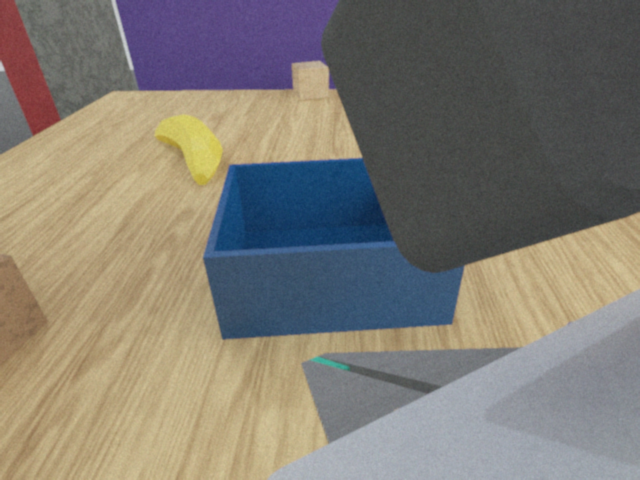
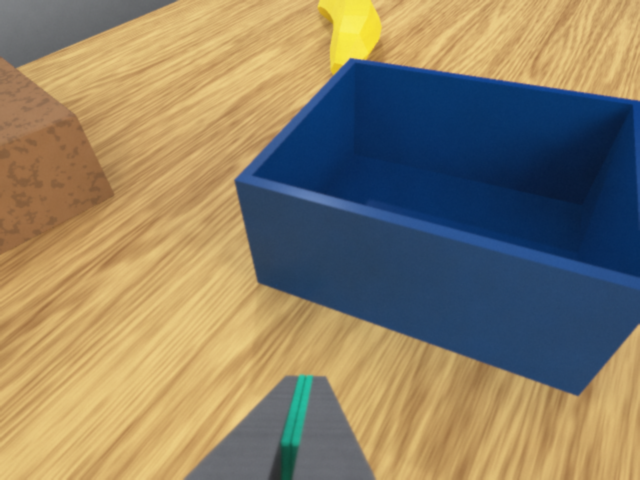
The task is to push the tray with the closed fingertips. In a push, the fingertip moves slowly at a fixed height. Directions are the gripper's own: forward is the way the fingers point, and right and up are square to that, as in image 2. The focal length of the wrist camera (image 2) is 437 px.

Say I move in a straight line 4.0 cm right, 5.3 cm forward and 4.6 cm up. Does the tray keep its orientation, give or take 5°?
Yes.
